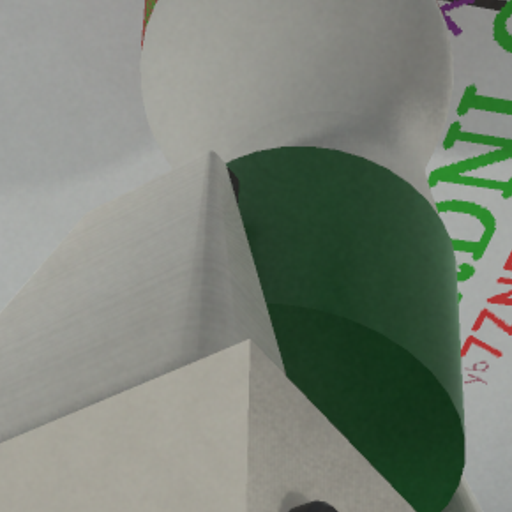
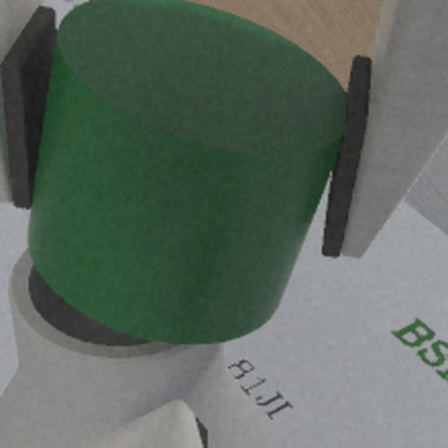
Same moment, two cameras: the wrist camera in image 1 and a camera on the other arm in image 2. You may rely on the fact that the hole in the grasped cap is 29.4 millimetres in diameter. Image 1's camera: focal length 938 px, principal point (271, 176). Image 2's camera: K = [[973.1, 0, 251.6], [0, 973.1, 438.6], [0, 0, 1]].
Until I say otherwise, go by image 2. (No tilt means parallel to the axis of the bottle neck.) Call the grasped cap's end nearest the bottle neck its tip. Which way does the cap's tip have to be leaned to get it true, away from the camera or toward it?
Away

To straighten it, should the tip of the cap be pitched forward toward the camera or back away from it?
The tip should be pitched back away from the camera.

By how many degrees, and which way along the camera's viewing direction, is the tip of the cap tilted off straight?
5° toward the camera

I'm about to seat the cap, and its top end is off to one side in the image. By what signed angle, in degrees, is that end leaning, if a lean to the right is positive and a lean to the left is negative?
12°

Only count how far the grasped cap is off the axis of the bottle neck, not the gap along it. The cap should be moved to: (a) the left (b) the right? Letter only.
a

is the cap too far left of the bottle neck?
no

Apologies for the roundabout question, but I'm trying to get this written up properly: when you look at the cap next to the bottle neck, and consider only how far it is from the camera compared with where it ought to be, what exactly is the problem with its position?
It's too close to the camera

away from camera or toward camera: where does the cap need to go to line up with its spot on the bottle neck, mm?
away from camera, 0.6 mm

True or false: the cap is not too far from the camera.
True
